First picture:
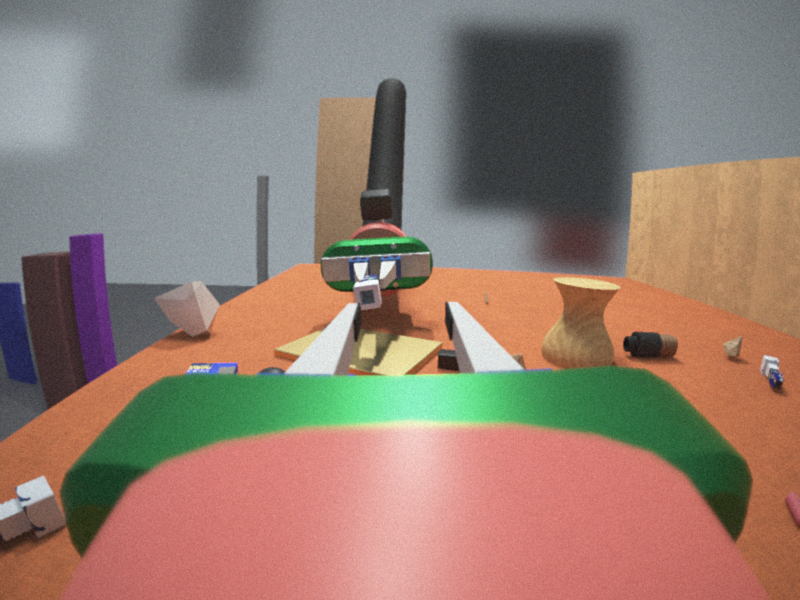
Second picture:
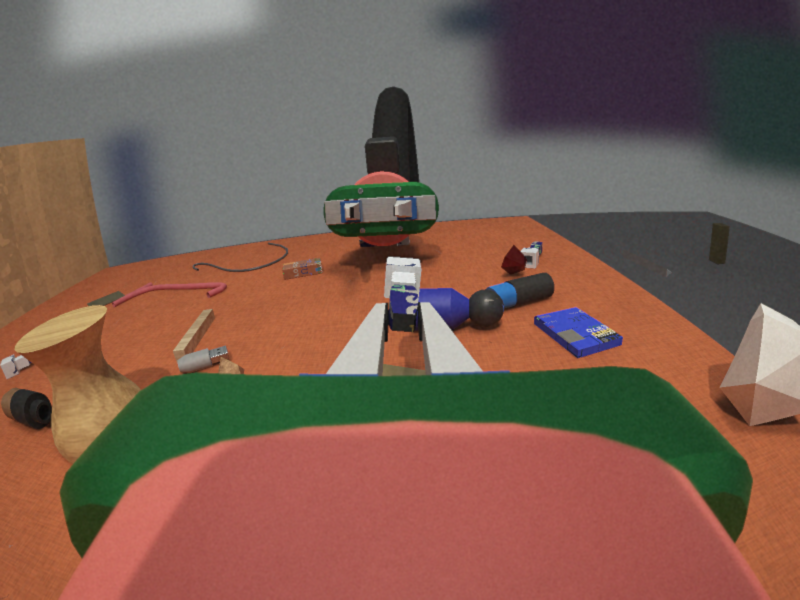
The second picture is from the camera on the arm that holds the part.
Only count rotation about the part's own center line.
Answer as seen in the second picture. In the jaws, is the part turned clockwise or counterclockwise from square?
Clockwise

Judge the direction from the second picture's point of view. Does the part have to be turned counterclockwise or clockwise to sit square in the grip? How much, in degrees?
Counterclockwise, 5°
